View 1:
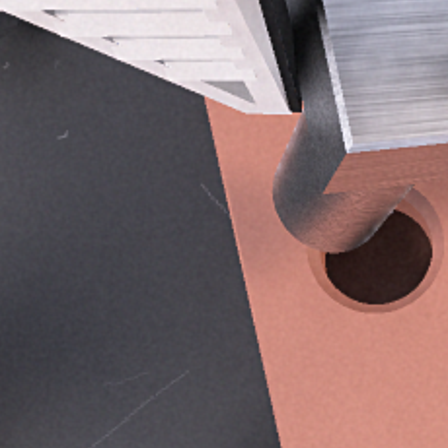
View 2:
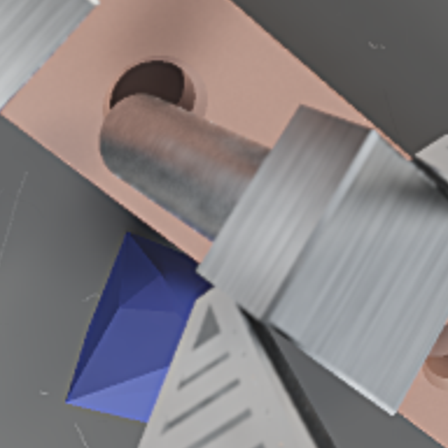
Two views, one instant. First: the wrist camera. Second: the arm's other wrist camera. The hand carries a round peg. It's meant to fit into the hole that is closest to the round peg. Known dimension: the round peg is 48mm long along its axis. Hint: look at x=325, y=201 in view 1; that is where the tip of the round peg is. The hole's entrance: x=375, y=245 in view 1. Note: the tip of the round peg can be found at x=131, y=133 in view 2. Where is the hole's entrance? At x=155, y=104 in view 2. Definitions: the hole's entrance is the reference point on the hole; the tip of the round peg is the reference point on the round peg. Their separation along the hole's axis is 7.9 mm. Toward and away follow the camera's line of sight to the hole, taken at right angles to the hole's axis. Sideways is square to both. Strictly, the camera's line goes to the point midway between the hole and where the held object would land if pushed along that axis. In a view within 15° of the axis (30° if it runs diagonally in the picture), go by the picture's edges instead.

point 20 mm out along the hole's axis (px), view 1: x=361, y=190
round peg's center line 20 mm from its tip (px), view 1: x=363, y=140
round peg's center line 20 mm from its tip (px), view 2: x=209, y=177
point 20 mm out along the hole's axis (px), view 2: x=197, y=168
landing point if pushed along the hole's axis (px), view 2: x=119, y=110
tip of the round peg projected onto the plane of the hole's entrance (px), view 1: x=333, y=222
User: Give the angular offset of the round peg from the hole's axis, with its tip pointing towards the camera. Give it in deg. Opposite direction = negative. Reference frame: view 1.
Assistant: -6
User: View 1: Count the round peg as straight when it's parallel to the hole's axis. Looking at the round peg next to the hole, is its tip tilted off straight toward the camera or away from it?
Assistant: Its tip is tilted off away from the camera.
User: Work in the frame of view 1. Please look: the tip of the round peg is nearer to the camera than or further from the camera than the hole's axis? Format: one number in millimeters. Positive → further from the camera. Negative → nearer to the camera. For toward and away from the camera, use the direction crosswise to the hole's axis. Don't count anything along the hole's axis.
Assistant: 5
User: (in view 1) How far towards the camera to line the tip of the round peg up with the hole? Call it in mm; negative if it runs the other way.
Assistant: 5
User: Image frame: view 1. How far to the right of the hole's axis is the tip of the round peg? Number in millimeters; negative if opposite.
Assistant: -4
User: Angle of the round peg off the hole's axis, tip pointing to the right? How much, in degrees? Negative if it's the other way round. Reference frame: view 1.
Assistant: -18
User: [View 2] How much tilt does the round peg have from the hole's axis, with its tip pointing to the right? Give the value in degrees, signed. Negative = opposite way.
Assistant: -19
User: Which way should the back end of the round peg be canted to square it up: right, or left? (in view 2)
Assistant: It should be canted left.
